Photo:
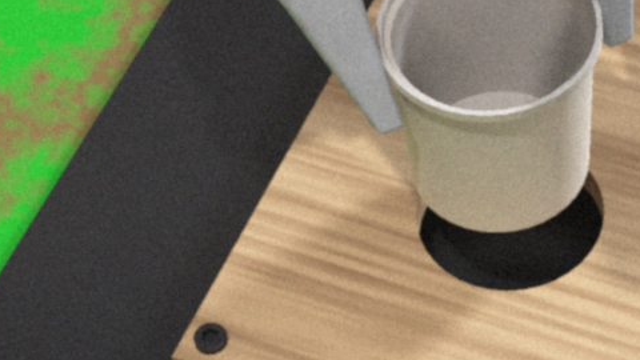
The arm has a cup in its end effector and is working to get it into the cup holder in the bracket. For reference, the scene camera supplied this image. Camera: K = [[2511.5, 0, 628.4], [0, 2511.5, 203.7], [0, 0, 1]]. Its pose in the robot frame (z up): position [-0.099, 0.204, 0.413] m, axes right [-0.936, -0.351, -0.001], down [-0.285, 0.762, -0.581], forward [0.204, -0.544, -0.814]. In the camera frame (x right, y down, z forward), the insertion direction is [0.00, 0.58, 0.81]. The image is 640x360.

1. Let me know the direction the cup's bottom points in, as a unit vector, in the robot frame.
[-0.01, 0.01, -1.00]
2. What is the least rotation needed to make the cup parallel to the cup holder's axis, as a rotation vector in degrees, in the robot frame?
[-1, -1, 0]
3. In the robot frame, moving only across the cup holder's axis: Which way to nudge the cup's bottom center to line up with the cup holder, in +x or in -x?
-x
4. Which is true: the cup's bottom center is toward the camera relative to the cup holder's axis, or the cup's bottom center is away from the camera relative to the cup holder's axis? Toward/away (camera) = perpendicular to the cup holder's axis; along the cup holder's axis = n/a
away
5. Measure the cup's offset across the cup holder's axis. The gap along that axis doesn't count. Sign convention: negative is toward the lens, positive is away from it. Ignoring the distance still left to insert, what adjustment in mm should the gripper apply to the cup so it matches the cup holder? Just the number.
-3.6
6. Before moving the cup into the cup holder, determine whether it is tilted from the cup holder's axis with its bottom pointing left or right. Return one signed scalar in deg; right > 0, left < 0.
0
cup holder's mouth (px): (510, 212)
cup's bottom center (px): (499, 159)
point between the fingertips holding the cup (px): (504, 84)
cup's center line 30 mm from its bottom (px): (491, 58)
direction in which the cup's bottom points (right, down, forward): [0.01, 0.60, 0.80]
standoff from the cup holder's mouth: 12.3 mm
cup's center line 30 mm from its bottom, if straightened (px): (492, 60)
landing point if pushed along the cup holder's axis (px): (502, 197)
